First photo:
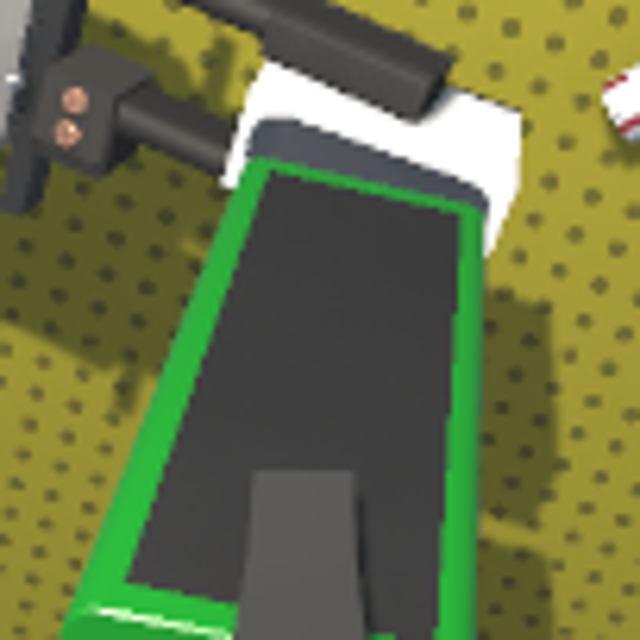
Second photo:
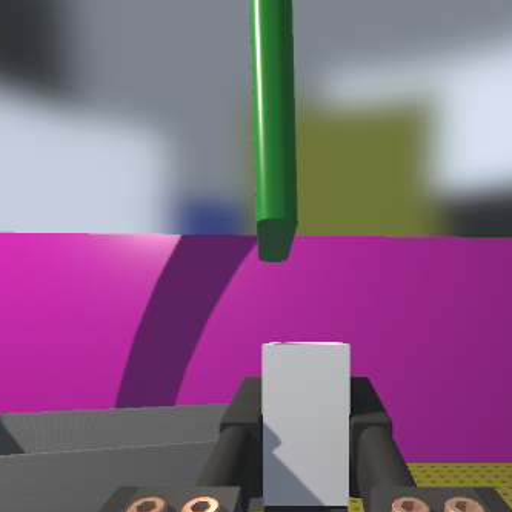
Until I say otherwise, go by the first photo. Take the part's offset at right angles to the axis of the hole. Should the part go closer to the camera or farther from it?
Farther

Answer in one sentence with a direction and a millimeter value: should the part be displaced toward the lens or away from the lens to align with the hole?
It should be displaced 9.4 mm away from the lens.

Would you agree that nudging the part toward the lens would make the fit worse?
Yes

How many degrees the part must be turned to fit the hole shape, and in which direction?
6.6° clockwise

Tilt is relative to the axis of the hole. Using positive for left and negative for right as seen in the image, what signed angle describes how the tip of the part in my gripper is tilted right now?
1.9°

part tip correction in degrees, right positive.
1.9

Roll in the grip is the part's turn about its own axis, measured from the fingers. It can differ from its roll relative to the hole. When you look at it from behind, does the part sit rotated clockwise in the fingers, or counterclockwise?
clockwise

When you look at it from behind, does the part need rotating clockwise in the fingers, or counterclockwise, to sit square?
counterclockwise
